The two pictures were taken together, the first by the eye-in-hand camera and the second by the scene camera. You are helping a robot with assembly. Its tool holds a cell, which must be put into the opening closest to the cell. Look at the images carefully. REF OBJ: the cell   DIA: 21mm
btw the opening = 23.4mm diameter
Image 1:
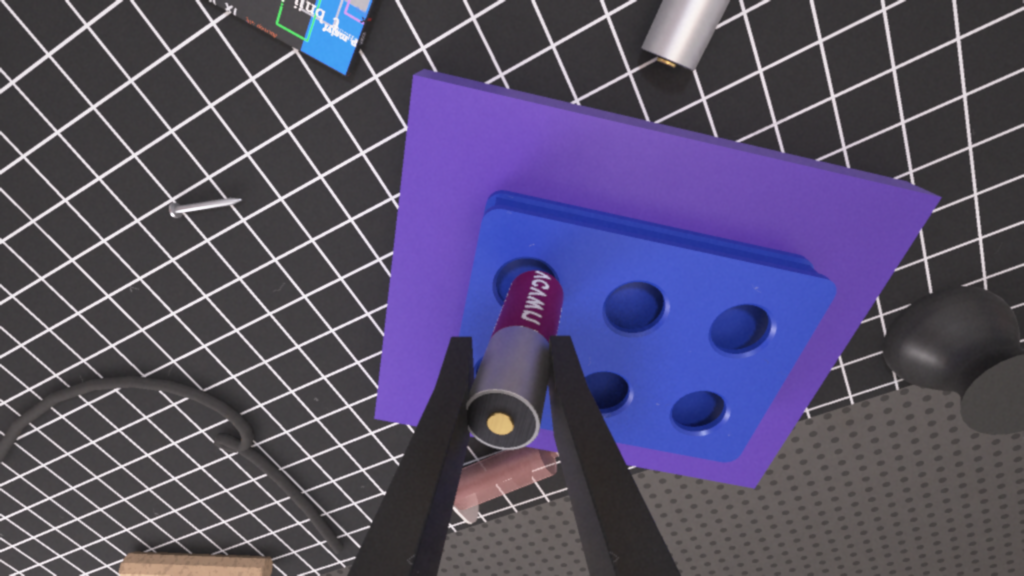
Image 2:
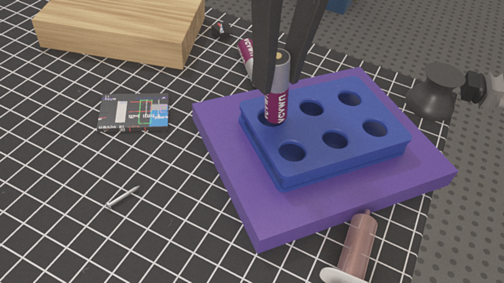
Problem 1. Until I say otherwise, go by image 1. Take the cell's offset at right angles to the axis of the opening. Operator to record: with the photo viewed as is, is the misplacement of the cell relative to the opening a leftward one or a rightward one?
Rightward

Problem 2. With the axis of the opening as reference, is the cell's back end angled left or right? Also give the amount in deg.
Left, 8 deg

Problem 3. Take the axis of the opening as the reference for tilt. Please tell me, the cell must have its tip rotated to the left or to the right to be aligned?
To the left.

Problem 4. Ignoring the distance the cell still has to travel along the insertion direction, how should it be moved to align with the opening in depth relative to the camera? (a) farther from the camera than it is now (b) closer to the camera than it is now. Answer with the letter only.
b
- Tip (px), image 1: (536, 294)
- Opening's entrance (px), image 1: (526, 287)
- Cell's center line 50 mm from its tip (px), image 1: (513, 375)
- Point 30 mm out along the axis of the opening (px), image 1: (525, 329)
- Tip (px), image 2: (275, 115)
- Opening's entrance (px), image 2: (270, 116)
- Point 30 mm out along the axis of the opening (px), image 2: (275, 92)
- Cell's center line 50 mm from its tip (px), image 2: (276, 75)
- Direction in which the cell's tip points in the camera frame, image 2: [0.03, 0.61, 0.79]
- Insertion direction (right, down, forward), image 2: [-0.08, 0.67, 0.73]
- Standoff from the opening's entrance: 2.0 mm
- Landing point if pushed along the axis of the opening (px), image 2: (275, 116)
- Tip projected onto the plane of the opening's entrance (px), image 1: (536, 292)
